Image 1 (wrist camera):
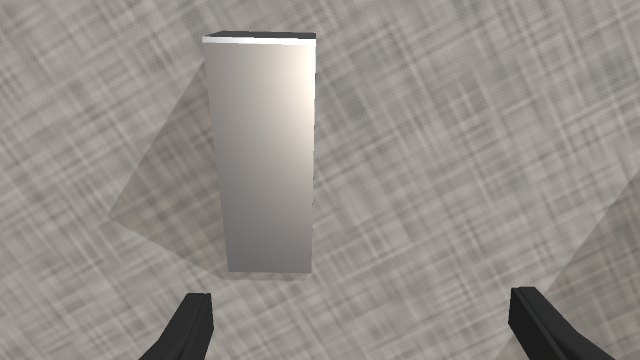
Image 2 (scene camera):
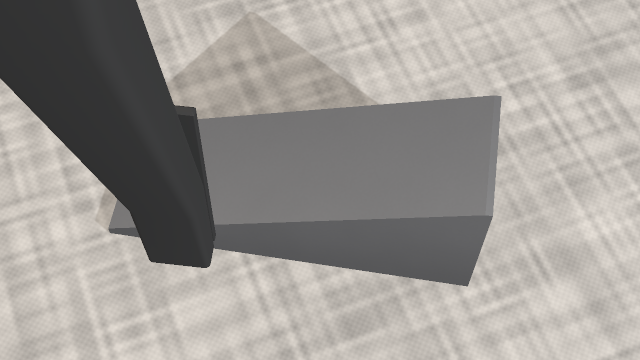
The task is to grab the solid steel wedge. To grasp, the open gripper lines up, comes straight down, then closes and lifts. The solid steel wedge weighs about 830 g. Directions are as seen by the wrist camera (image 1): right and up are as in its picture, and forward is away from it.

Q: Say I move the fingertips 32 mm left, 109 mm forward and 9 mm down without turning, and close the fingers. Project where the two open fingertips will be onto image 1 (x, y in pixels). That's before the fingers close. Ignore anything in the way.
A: (187, 275) and (359, 271)

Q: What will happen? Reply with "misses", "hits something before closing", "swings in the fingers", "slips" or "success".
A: misses
